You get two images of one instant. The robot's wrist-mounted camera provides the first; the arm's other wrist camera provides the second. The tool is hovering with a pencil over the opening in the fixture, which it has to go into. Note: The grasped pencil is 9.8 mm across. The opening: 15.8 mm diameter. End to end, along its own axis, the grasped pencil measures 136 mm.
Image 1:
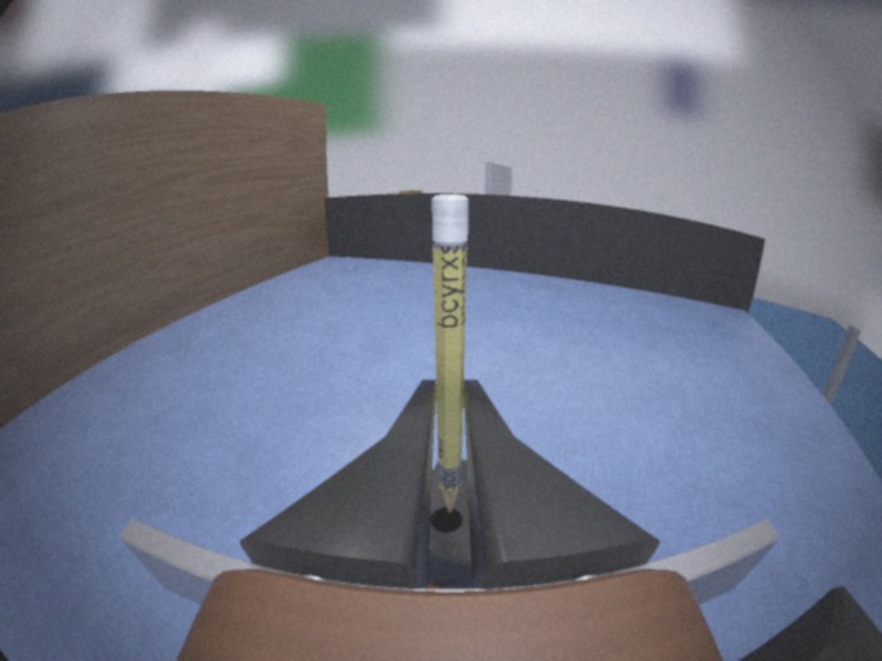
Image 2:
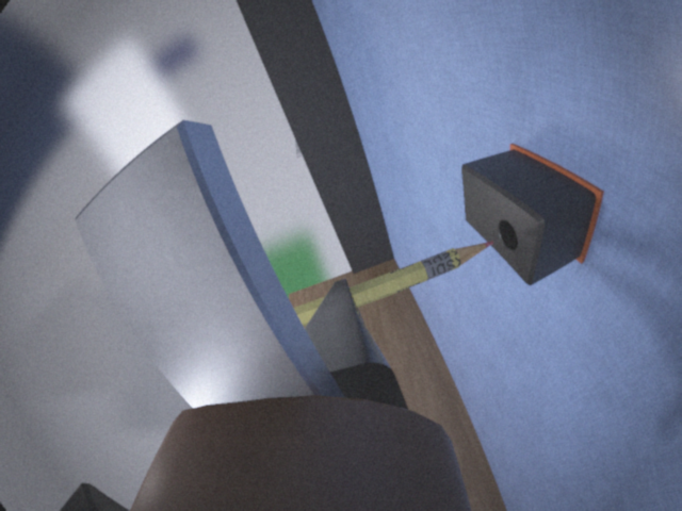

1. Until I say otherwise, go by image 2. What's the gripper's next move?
Move the pencil 3.8 mm to the far side. Then guide it straight in.
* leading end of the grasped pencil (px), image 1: [449, 512]
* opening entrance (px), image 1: [446, 519]
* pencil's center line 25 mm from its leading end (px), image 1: [450, 479]
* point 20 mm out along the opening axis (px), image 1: [446, 496]
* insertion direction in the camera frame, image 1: [0.00, 0.90, 0.43]
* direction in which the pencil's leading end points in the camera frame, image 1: [0.00, 0.90, 0.43]
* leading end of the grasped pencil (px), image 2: [493, 242]
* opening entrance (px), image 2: [507, 235]
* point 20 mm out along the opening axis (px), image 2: [475, 249]
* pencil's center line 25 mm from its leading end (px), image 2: [448, 260]
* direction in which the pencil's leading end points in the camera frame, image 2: [0.93, -0.35, -0.05]
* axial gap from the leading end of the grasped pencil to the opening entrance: 11.4 mm
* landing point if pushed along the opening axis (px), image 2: [511, 234]
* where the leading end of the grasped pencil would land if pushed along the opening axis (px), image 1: [449, 524]
